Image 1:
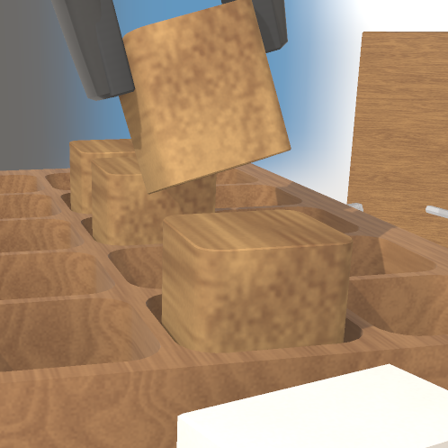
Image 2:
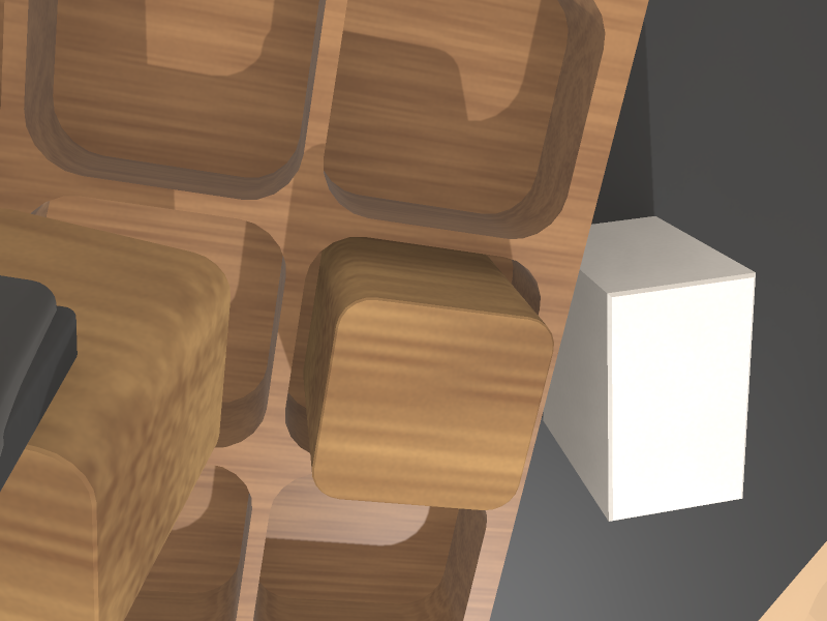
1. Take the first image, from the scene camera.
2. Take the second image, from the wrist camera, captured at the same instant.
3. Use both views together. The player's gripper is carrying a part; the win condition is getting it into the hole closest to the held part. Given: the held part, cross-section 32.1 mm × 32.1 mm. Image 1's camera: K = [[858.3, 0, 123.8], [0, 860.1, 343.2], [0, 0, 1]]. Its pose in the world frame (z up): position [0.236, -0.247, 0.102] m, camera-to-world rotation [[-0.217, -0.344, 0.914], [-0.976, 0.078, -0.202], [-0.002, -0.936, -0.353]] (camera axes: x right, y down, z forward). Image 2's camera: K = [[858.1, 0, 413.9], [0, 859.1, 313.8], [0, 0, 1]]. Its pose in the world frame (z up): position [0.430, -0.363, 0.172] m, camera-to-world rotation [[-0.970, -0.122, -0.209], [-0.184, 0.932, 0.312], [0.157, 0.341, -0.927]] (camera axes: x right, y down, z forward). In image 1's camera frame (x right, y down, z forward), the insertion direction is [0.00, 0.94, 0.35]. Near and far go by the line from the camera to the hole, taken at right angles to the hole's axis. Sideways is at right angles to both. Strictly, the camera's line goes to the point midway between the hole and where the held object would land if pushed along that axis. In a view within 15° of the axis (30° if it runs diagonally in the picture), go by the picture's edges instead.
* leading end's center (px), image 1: (216, 173)
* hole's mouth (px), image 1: (191, 264)
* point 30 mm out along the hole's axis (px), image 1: (194, 145)
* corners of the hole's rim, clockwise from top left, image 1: (102, 249), (238, 241), (293, 280), (134, 291)
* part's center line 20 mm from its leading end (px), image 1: (194, 95)
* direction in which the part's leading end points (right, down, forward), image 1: [0.29, 0.94, 0.15]
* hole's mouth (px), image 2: (149, 330)
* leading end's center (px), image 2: (104, 339)
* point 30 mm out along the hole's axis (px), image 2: (118, 416)
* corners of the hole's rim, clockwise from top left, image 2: (20, 187), (293, 226), (260, 452), (10, 430)
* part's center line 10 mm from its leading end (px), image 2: (67, 384)
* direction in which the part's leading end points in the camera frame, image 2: [0.14, -0.51, 0.85]
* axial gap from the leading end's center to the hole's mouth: 0.0224 m
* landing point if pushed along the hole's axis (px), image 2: (130, 285)
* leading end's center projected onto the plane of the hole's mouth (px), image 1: (213, 259)

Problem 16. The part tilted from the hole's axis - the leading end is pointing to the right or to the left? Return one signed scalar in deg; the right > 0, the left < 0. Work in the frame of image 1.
18

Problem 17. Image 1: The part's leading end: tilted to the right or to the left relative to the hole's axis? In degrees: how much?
18 degrees right

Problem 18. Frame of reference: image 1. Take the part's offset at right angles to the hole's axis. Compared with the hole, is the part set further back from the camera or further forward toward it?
Further back

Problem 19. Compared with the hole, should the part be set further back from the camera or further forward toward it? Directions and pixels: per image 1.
Further forward

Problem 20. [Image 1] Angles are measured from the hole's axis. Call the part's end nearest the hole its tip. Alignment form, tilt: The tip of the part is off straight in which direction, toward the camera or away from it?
The tip is off straight by 10° toward the camera.

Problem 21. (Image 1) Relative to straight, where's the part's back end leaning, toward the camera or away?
It's leaning away from the camera.

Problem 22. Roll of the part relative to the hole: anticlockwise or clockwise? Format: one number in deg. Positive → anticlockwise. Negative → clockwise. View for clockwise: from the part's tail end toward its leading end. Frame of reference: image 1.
0

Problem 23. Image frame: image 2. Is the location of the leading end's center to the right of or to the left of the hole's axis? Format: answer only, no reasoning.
left

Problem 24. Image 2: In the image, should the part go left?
No

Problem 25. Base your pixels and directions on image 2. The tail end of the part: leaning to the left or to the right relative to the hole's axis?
left

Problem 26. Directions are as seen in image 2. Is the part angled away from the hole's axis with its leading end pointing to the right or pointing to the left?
right
